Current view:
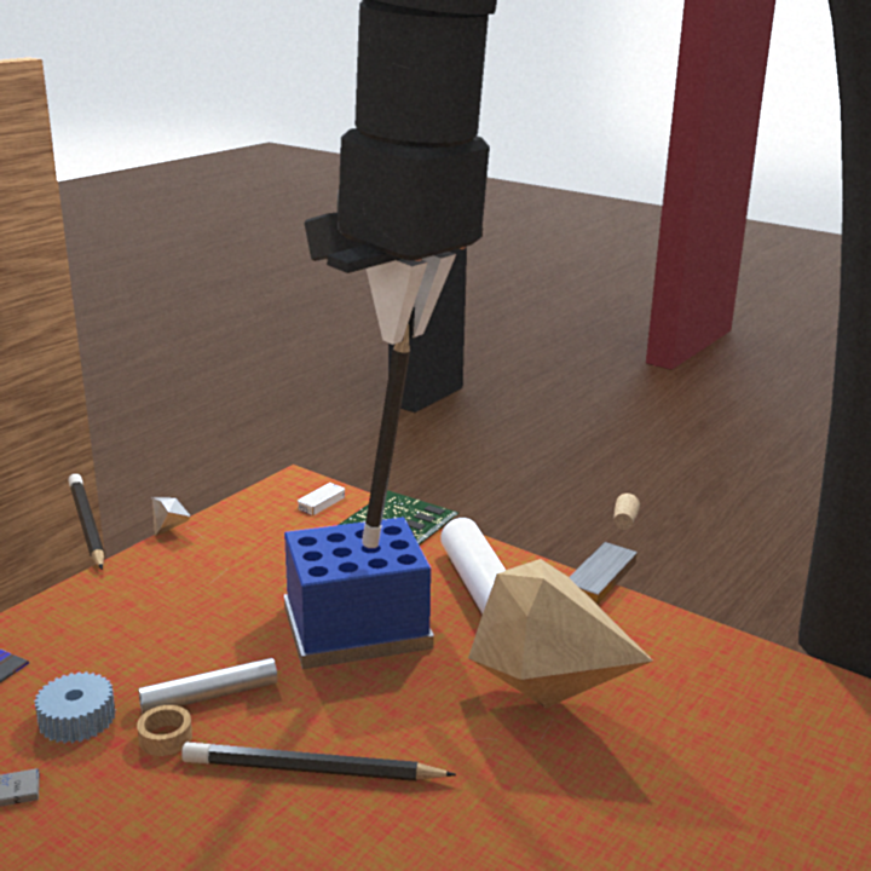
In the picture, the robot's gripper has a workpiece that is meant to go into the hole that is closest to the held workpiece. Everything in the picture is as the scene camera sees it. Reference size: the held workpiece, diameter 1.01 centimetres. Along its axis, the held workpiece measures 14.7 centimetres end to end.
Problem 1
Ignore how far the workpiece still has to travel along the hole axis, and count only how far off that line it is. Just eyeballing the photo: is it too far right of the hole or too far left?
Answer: It's too far left.
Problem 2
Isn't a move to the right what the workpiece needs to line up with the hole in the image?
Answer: Yes
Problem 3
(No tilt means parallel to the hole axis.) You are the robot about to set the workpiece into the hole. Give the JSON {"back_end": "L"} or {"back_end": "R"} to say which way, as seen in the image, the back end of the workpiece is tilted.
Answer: {"back_end": "R"}
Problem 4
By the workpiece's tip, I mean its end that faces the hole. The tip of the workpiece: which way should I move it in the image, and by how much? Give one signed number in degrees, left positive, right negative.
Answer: -8°
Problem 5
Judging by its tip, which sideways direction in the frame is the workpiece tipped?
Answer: Left
